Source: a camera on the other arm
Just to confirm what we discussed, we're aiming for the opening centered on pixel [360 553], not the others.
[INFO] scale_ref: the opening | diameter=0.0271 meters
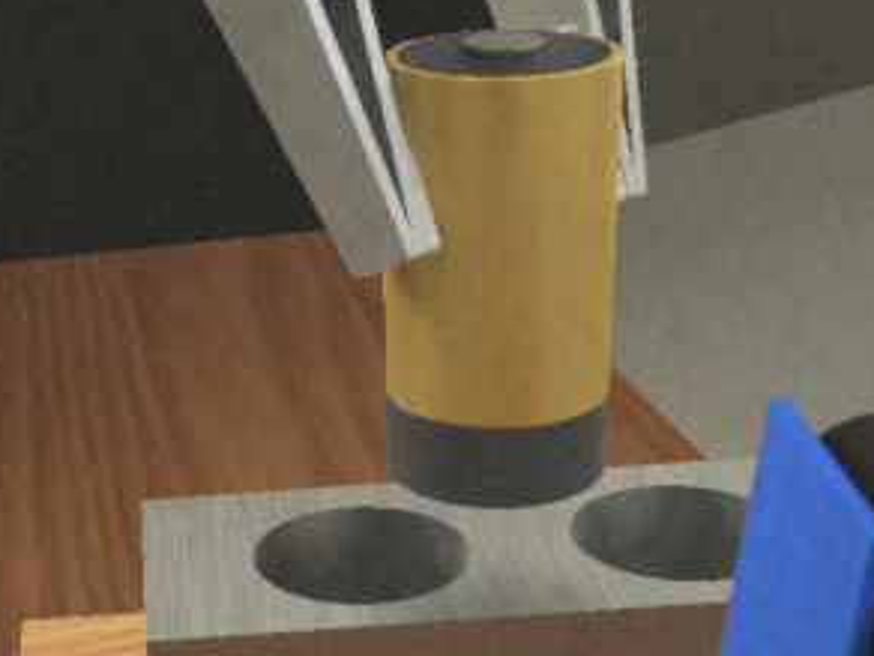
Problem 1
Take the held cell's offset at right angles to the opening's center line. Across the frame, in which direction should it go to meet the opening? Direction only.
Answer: left
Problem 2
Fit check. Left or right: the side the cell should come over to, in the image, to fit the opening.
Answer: Left
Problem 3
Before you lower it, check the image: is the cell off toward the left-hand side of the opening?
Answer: No
